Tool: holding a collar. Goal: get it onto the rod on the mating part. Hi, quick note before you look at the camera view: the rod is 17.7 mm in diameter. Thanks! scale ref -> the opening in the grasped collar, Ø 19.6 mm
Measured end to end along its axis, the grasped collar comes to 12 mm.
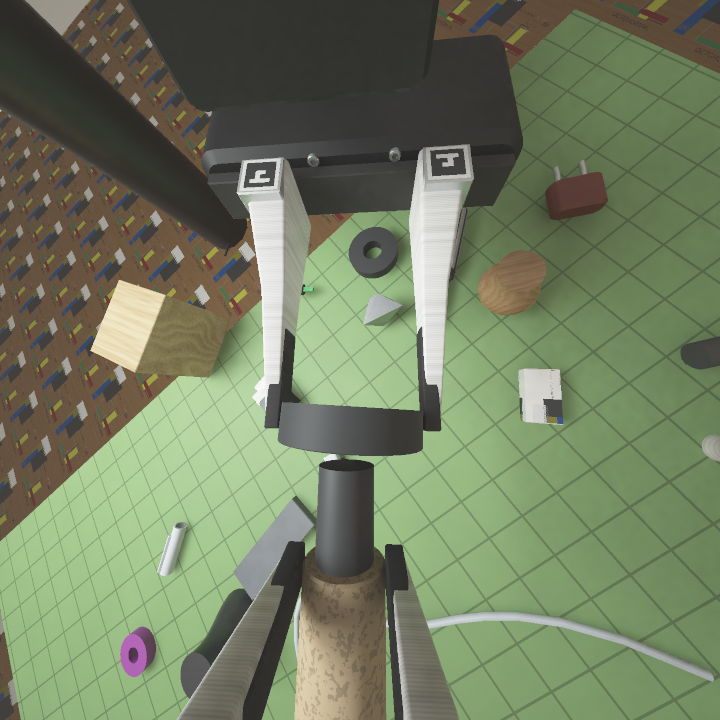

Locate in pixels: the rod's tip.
(346, 464)
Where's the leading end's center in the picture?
(350, 442)
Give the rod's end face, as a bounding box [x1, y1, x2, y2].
[319, 459, 373, 471]
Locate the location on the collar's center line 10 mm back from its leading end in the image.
(352, 413)
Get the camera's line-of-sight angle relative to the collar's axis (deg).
83
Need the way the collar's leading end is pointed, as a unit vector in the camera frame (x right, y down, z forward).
[-0.06, 0.98, -0.21]
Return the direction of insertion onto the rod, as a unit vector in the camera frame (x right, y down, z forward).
[-0.02, 0.98, -0.21]
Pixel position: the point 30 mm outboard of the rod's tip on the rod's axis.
(348, 372)
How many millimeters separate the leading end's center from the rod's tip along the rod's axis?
6.1 mm
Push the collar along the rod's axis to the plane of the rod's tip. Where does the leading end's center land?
(350, 460)
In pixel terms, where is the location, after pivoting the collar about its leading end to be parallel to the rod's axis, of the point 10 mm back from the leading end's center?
(351, 413)
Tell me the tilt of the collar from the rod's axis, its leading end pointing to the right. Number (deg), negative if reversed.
-3
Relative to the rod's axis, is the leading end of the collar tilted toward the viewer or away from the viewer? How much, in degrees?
0°
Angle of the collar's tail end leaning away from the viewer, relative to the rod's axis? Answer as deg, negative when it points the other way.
0
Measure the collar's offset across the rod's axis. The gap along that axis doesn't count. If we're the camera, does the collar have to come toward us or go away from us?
toward us
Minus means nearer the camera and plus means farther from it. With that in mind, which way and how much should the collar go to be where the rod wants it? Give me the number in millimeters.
-6.5 mm
